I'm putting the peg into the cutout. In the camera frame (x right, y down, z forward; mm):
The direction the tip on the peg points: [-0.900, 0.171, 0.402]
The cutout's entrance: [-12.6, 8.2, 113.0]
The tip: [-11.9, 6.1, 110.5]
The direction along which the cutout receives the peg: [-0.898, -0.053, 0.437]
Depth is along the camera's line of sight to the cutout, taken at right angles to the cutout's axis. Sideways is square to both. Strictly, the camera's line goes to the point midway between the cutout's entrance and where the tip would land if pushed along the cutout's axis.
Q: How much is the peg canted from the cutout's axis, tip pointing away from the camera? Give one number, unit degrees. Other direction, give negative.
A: -0.5
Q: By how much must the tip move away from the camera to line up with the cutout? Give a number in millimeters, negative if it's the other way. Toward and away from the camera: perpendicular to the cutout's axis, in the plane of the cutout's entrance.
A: 2
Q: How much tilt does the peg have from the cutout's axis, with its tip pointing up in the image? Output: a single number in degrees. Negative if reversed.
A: -13.0
